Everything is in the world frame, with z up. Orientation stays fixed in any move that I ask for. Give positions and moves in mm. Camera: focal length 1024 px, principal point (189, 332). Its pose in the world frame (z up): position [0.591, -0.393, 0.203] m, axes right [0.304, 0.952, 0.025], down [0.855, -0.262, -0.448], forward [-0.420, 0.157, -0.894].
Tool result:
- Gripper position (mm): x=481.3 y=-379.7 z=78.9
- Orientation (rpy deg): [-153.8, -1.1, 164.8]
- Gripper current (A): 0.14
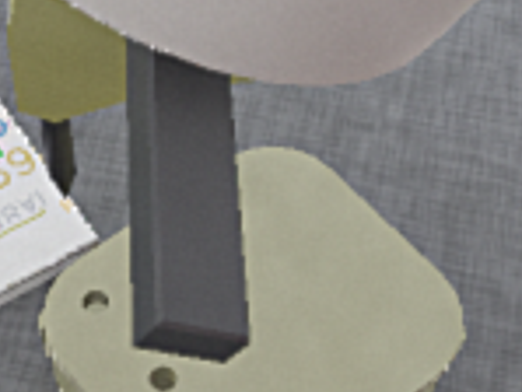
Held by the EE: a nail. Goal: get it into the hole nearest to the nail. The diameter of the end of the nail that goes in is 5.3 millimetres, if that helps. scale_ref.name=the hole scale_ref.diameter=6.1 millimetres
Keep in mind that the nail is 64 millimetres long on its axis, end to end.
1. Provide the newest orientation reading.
[-153.8, -1.1, 164.8]
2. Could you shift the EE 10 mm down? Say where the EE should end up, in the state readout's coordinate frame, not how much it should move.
x=481.3 y=-379.7 z=68.9
